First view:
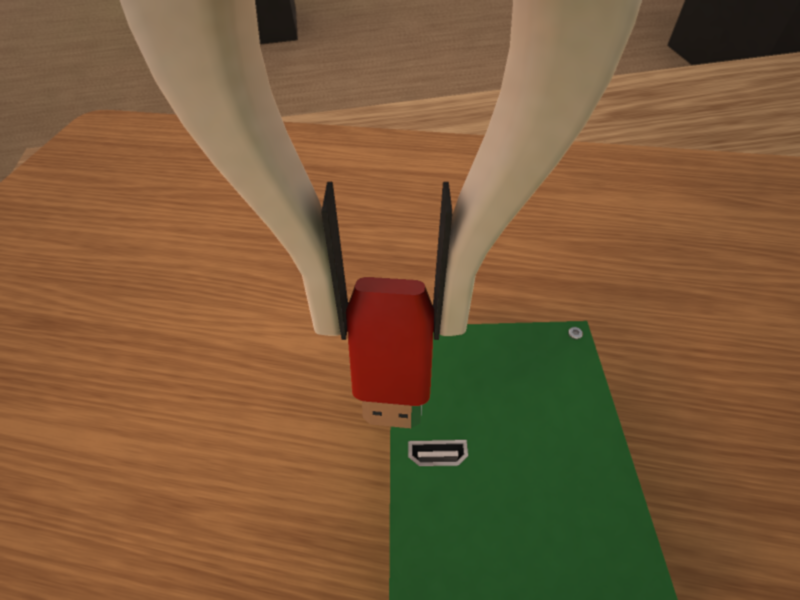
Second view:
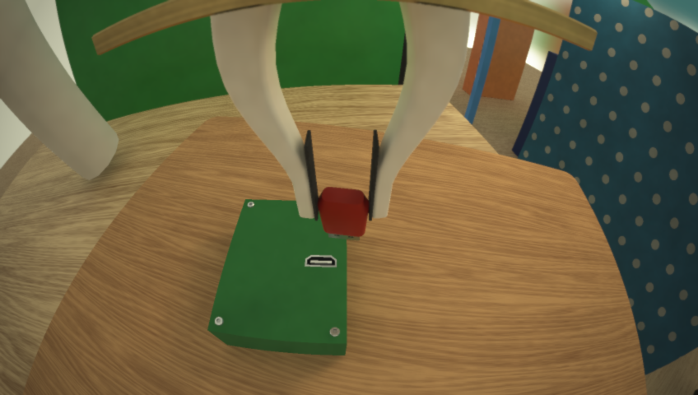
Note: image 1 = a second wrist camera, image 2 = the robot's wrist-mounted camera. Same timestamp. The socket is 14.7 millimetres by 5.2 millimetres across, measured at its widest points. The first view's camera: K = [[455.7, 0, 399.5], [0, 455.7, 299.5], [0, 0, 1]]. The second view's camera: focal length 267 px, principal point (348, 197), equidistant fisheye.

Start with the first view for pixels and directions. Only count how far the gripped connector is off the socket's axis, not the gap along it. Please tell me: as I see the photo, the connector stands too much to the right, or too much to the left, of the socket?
Too much to the left
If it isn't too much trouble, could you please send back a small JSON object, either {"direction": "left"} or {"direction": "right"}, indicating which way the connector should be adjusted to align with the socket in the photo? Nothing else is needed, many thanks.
{"direction": "right"}
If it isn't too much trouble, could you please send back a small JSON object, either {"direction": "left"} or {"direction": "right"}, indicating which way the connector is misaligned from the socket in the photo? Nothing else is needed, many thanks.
{"direction": "left"}
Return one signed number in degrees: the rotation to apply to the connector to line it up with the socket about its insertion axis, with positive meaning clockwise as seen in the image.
-7
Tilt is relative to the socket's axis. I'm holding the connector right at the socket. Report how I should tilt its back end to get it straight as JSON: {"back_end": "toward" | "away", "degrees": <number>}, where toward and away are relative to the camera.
{"back_end": "toward", "degrees": 18}
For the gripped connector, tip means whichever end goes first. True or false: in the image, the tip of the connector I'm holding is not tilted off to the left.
False
